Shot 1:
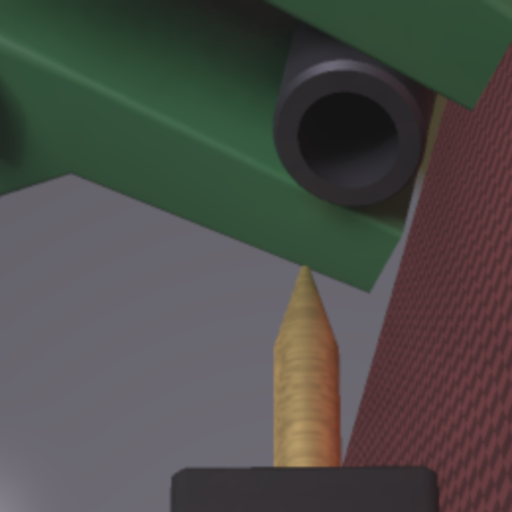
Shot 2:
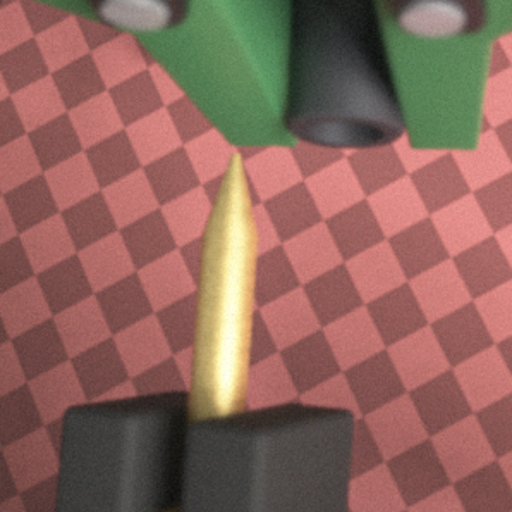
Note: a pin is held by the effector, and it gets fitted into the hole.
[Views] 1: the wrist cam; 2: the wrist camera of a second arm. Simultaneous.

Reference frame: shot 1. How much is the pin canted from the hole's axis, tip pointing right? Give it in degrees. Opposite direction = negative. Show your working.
Tip at (305, 269)
10 mm back along its center line: (306, 372)
If it were straight, that would be at (286, 360)
The difference has a component of 22.3 px right
At about 12.56 px/mm, that's 22.3 / 12.56 = 1.8 mm
Its rear end leans asin(1.8 / 10) = 10° that way, so its tip points left
Final answer: -10
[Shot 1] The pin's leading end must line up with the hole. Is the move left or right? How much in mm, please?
Right, 1.3 mm
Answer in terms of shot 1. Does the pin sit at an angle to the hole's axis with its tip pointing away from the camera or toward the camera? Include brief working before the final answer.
If it were straight, the pin would be seen about 43° from end-on
It's seen about 49° from end-on
Its rear end leans 49 - 43 = 6° away from the camera, so its tip points toward the camera
Final answer: Toward
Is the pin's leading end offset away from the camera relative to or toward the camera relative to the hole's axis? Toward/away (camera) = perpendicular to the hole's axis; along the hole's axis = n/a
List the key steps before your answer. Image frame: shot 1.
Shot 1: tip at (305, 269), hole at (348, 142)
Shot 2: tip at (236, 154), hole at (345, 133)
Let g be the gap along the axis, d the offset away from shot 1's camera, and s the offset to the right in shot 1
s ≈ -1.3 mm
In shot 1 it looks 9.8 mm out along the axis: 0.6 g + 0.8 d + 0.01 s = 9.8
In shot 2 it looks 2.5 mm out along the axis: 0.96 g + 0.1 d + 0.27 s = 2.5
Solving: g = 1.8 mm, d = 10.9 mm
Final answer: Away
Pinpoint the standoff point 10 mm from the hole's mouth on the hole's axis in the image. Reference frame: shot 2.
(342, 232)
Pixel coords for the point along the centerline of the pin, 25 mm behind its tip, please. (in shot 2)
(216, 409)
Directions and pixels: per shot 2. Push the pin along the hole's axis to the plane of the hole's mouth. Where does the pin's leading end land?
(237, 135)
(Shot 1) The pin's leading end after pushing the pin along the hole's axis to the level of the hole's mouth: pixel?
(308, 253)
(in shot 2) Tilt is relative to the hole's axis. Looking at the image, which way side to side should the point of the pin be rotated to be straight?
Left
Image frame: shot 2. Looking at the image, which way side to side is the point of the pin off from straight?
Right
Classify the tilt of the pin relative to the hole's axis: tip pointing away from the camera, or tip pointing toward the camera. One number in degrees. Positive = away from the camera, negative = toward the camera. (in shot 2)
-12
